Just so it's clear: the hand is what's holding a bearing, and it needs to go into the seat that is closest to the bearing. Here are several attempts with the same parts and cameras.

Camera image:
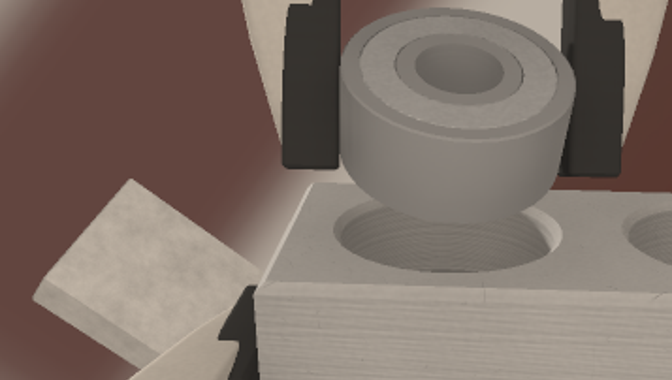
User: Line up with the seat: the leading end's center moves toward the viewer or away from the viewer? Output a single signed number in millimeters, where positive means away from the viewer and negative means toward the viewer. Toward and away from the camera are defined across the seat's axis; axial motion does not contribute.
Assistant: 0.0
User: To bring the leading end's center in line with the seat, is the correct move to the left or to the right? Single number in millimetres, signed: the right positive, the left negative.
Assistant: 0.0
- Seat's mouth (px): [448, 227]
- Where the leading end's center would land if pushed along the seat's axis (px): [448, 227]

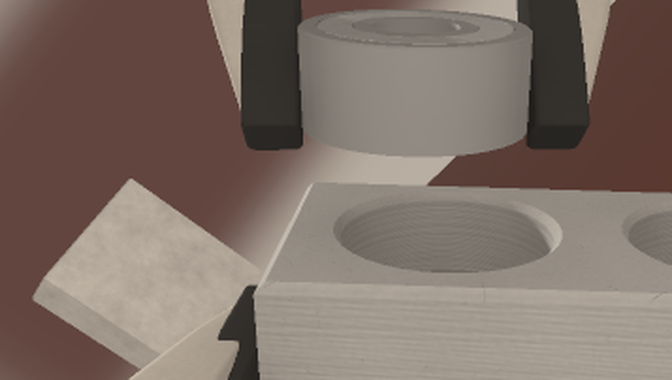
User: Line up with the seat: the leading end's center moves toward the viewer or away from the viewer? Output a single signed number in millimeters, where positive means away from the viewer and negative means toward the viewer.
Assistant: 0.6
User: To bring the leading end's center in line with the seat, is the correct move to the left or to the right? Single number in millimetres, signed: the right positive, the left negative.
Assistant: 5.1
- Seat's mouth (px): [448, 227]
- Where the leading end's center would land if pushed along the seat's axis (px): [414, 228]

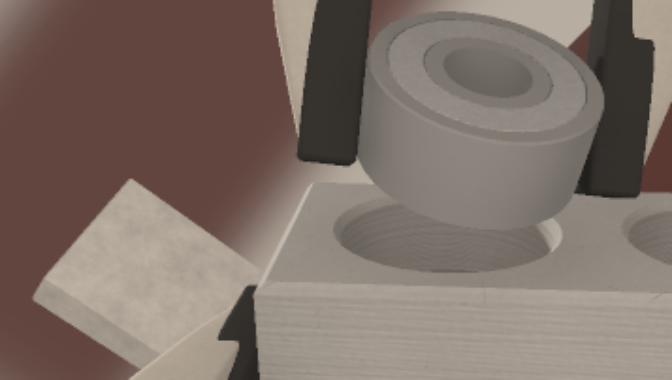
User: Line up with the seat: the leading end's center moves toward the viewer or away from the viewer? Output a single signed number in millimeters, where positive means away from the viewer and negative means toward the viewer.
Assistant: 3.8
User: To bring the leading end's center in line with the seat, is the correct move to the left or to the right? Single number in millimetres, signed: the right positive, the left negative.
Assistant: -2.6
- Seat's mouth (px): [448, 227]
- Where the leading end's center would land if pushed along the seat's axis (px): [464, 237]

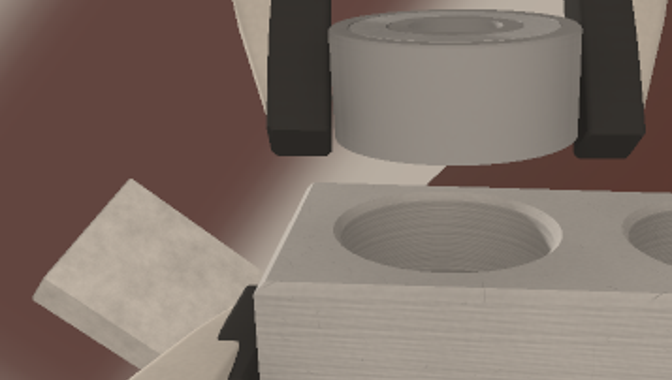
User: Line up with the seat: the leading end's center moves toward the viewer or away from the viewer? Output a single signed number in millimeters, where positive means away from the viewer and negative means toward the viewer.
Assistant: 11.1
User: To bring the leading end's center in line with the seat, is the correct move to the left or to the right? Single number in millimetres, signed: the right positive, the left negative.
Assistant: -0.9
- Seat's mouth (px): [448, 227]
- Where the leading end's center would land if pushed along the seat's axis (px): [453, 255]

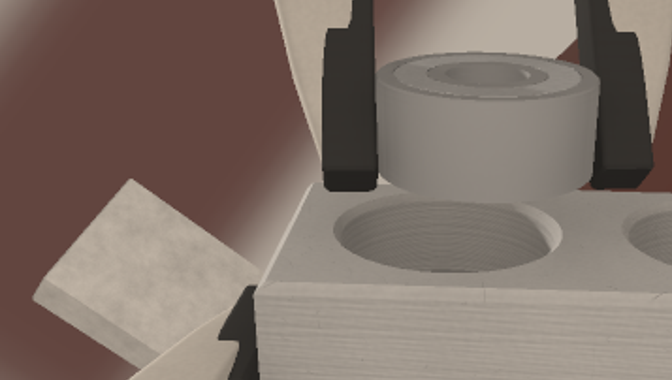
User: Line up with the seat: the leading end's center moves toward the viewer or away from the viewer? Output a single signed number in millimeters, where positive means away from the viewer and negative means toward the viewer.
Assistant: -2.3
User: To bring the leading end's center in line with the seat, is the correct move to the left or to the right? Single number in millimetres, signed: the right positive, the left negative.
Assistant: -5.3
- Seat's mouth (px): [448, 227]
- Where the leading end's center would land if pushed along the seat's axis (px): [482, 223]
